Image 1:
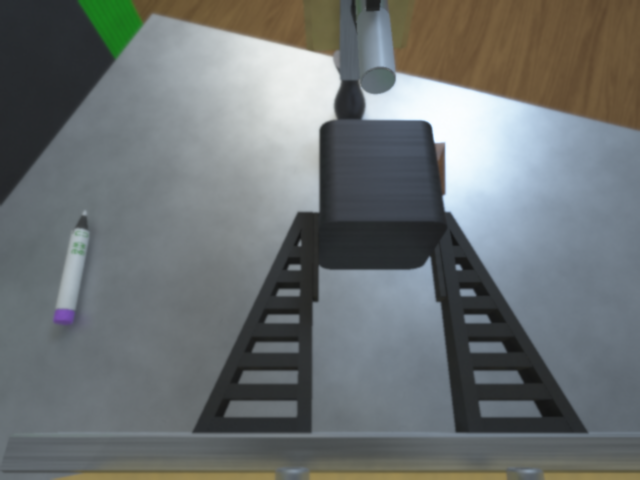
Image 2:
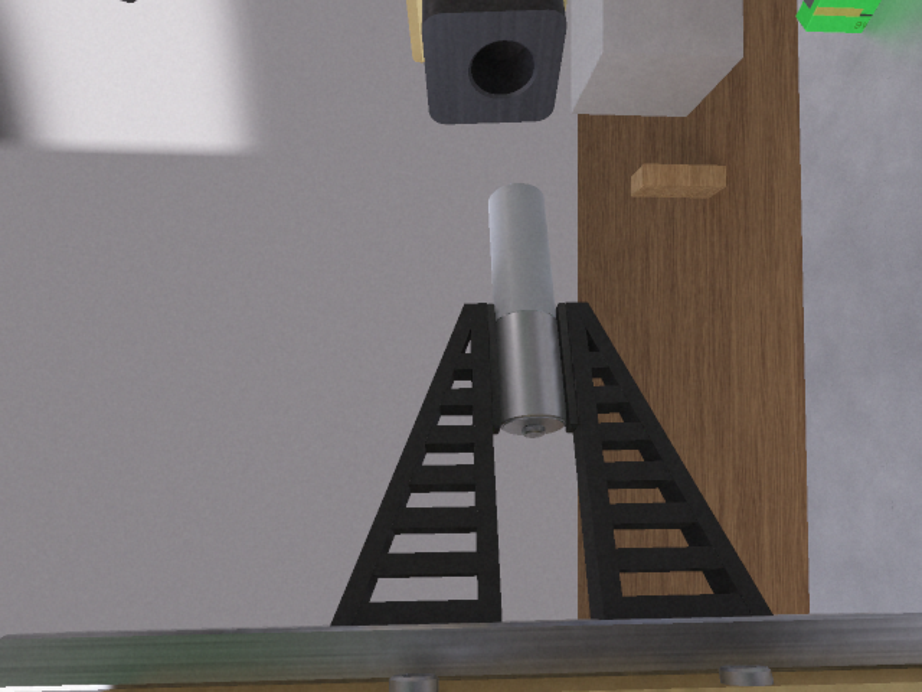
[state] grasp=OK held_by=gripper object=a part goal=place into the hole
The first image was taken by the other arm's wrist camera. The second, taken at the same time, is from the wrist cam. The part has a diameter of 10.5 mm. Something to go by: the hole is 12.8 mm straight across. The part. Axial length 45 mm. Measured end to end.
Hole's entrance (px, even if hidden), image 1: (368, 161)
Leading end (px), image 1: (378, 81)
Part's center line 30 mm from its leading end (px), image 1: (372, 13)
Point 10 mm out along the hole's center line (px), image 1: (366, 130)
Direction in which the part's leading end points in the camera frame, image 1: [0.00, 0.91, -0.42]
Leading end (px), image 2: (516, 200)
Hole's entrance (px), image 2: (502, 71)
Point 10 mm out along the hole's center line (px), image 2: (505, 107)
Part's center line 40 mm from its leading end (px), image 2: (531, 402)
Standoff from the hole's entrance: 28.9 mm
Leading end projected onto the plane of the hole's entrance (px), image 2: (507, 88)
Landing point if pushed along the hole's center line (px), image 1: (384, 163)
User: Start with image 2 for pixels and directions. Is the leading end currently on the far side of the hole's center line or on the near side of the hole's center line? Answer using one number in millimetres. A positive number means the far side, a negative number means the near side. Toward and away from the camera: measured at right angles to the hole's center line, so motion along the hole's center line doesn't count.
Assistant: 4.5
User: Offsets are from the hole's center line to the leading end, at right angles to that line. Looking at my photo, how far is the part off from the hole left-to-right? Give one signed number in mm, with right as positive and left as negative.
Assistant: +0.7 mm
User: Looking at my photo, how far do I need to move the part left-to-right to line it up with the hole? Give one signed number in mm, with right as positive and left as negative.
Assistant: -0.7 mm
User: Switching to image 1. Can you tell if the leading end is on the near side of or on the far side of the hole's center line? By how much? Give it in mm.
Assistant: Far side, 1.9 mm
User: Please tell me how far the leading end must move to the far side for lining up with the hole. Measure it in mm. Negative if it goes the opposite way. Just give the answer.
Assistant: -1.9
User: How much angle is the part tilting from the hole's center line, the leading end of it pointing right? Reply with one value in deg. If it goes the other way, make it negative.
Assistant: 0
